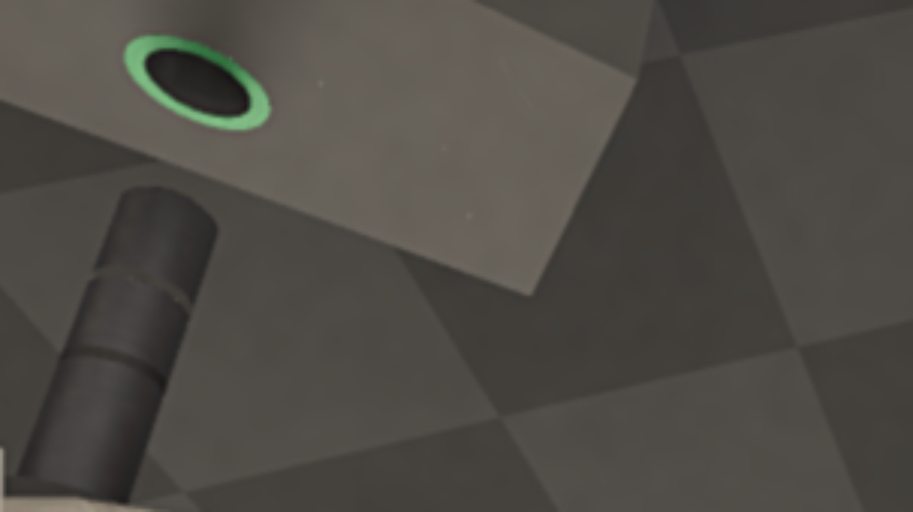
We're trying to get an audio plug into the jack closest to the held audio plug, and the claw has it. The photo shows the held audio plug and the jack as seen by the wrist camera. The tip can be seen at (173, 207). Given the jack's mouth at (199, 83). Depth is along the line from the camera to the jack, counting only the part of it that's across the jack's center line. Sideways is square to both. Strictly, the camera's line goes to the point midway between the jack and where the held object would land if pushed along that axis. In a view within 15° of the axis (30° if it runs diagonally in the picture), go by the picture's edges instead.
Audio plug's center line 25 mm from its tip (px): (81, 466)
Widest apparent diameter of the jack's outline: 118 px
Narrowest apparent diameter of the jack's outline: 54 px
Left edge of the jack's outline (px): (144, 58)
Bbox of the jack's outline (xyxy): [143, 47, 252, 118]
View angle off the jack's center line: 52.1°
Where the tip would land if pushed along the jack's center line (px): (201, 131)

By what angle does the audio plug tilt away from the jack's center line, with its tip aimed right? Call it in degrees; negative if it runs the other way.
-0.4

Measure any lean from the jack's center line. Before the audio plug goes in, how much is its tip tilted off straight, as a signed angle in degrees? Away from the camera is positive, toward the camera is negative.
+2.4°

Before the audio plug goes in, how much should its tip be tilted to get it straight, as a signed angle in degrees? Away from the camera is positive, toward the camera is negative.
-2.4°

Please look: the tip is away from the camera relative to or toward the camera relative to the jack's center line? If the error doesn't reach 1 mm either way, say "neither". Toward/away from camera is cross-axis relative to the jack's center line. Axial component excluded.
Away

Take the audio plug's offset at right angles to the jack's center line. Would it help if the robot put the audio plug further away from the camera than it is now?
No
